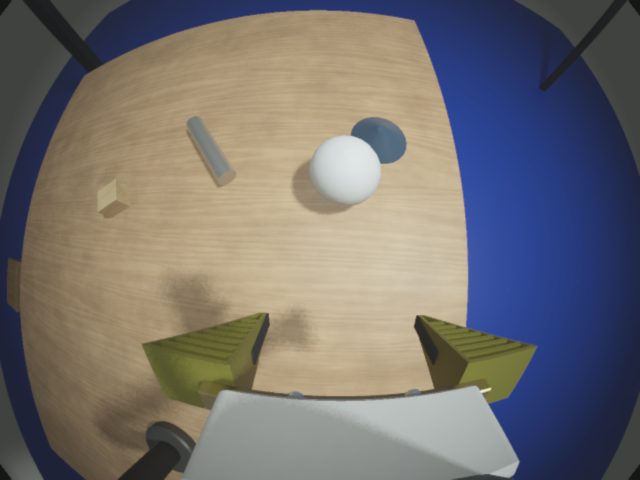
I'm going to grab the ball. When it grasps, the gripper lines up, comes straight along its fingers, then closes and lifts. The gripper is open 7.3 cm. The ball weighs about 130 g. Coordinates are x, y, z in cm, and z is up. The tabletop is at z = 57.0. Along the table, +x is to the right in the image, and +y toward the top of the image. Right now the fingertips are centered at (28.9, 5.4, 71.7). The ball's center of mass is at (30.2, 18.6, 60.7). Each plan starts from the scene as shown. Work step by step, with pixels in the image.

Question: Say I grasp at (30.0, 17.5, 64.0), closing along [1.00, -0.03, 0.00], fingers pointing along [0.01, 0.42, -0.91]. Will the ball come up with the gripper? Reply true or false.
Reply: Open fingertips: (305, 165) and (385, 169)
Their height above the table: 7.0 cm
Way in: clear.
The fingers overlap it by 0.3 cm from their tips.
They meet a corner or a slope.
That's too steep for friction to hold.
Answer: false

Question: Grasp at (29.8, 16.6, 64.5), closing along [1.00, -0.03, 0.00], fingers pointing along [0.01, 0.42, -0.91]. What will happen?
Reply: Open fingertips: (302, 171) and (386, 175)
Their height above the table: 7.5 cm
Way in: clear.
Between the pads: nothing. They close 0.6 cm short of it.
Answer: The fingers miss it, and close on air.
